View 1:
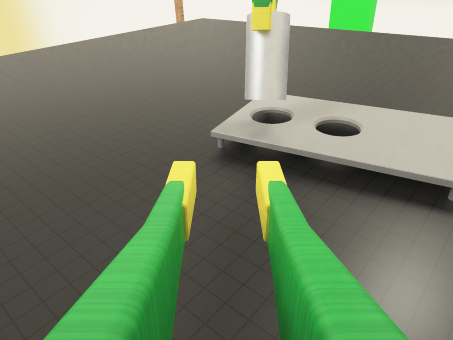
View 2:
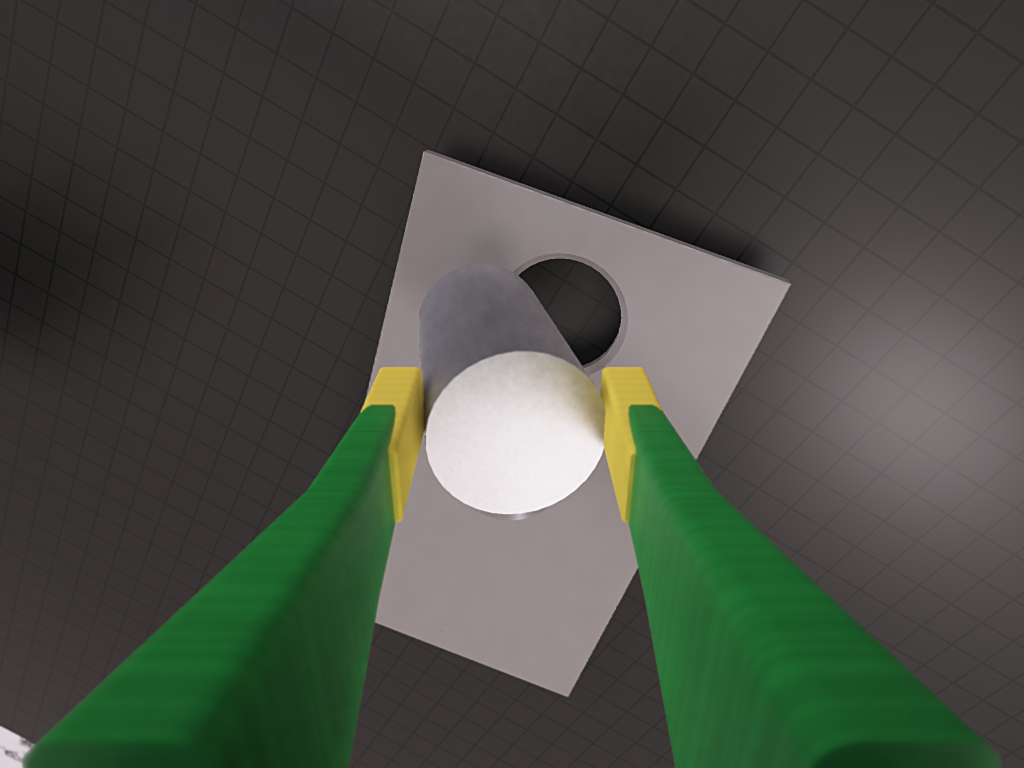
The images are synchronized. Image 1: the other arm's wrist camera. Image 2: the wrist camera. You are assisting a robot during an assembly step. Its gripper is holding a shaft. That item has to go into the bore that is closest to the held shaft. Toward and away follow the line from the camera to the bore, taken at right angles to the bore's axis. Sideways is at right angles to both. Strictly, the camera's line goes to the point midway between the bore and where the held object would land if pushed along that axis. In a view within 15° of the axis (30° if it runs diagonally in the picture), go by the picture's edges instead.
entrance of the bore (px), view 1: (271, 114)
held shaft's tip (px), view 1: (265, 99)
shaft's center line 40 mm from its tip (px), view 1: (267, 43)
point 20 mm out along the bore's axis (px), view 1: (272, 91)
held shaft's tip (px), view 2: (480, 325)
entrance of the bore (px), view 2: (560, 319)
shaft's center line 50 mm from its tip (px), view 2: (510, 414)
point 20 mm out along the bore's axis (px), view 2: (550, 346)
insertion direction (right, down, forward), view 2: [0.19, -0.42, 0.89]
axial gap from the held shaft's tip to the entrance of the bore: 19.2 mm
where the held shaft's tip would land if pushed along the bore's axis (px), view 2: (496, 302)
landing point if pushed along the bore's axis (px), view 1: (264, 123)
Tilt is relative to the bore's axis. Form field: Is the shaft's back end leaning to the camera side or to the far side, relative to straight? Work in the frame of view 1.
The back end leans 19° to the far side.
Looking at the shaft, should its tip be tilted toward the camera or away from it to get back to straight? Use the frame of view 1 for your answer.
away
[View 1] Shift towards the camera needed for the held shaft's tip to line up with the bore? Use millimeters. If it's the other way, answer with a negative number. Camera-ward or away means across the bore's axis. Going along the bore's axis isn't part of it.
-17.5
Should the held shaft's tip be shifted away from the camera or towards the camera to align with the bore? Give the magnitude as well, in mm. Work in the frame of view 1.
away, 17.5 mm
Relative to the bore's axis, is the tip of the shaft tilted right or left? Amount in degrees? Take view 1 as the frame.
left, 1°
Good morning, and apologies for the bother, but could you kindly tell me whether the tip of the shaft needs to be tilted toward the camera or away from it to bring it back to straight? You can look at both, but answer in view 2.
Toward
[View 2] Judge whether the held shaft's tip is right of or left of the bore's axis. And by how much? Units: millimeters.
left, 17.9 mm
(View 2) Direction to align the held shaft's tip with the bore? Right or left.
right
